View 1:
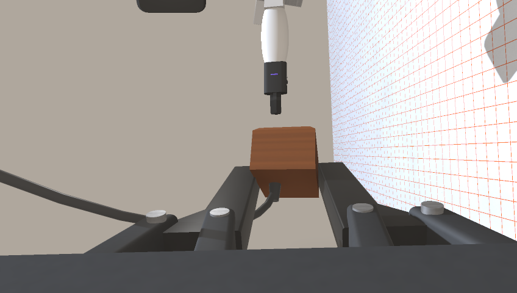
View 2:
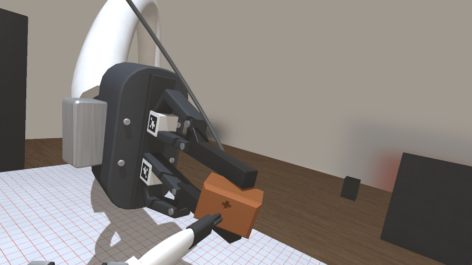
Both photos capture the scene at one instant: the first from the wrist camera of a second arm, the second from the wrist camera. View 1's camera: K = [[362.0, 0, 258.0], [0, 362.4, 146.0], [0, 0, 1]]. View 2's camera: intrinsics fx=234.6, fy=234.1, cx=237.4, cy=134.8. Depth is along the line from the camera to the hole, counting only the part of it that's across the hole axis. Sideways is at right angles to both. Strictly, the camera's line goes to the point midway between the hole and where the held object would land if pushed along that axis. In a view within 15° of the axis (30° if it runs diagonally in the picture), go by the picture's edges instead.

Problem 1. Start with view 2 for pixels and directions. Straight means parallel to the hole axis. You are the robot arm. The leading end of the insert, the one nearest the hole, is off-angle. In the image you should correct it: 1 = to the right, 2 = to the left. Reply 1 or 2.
2
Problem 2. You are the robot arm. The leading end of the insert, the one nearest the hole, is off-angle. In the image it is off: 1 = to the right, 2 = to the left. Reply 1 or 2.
1
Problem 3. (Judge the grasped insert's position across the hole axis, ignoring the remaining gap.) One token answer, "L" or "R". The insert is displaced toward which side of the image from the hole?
L
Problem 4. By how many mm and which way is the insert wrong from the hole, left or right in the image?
0.7 mm left
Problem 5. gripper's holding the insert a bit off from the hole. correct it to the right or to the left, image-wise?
to the right
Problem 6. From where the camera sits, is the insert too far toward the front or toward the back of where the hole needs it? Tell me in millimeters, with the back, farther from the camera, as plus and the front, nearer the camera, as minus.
-0.8 mm
